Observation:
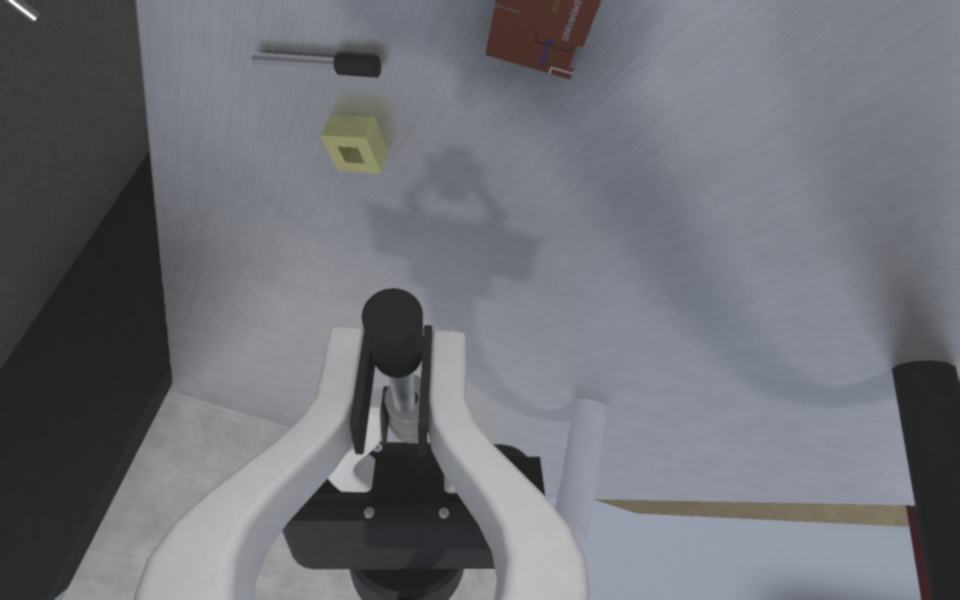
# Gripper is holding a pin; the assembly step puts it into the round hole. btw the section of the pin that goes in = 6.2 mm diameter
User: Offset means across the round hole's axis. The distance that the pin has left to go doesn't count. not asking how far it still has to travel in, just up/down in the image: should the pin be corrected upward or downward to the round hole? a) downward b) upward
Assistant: b

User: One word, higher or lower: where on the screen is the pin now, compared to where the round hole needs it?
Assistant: lower

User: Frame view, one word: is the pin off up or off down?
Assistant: down
